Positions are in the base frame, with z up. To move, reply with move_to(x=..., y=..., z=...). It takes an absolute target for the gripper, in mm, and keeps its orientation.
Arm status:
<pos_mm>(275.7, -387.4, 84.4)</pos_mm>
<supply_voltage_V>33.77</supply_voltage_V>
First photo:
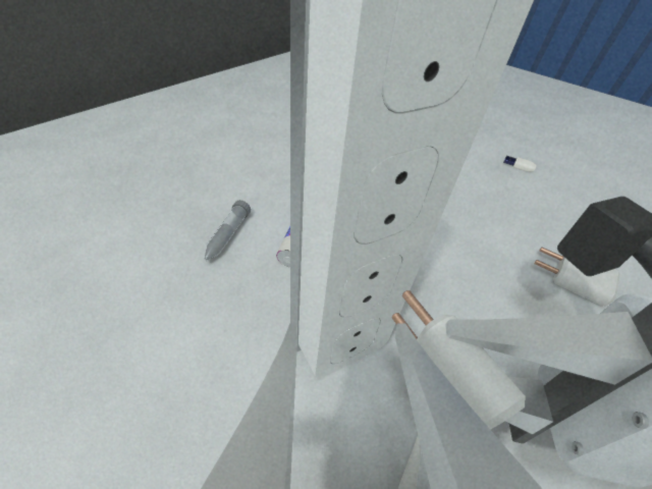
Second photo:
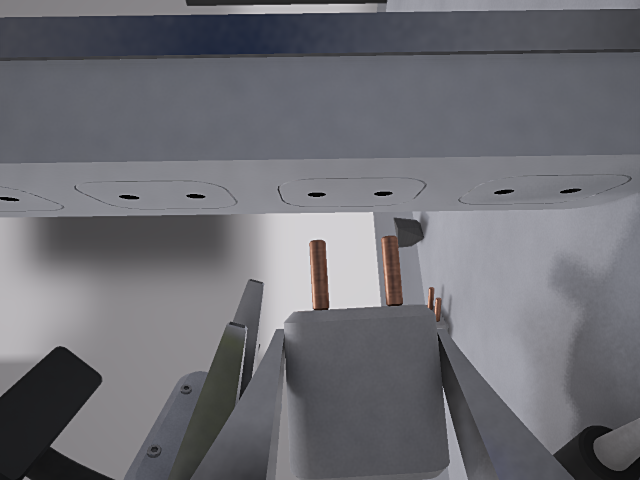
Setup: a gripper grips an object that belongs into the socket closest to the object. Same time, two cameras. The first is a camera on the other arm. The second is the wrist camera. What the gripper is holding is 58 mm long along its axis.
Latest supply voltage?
33.77 V
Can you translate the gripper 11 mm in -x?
move_to(x=264.7, y=-387.4, z=84.4)
